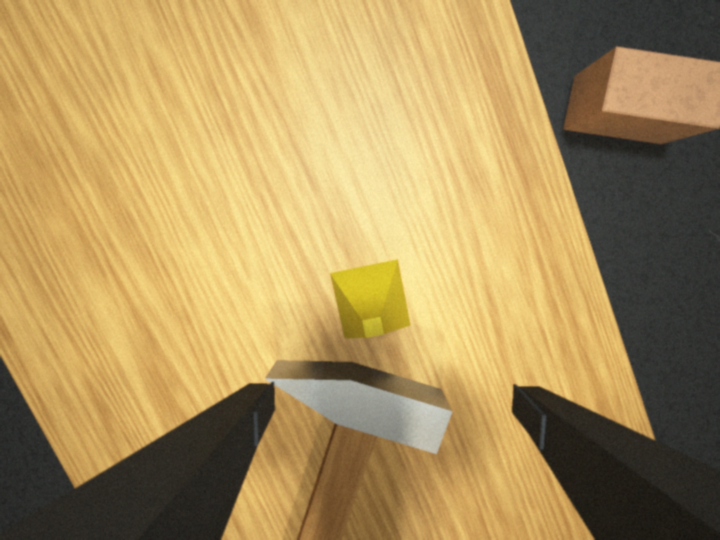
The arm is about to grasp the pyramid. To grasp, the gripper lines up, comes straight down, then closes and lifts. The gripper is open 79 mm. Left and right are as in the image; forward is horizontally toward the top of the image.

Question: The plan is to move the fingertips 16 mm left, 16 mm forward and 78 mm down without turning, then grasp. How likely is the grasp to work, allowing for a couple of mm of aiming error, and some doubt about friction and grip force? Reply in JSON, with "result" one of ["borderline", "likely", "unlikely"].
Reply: {"result": "borderline"}

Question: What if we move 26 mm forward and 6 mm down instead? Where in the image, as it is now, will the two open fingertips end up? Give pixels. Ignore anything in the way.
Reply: [276, 315] and [509, 317]

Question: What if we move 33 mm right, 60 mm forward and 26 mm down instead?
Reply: [371, 215] and [578, 216]

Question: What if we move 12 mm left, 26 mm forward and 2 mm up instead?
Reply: [232, 322] and [479, 324]

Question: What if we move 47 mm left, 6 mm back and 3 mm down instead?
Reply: [143, 408] and [370, 411]
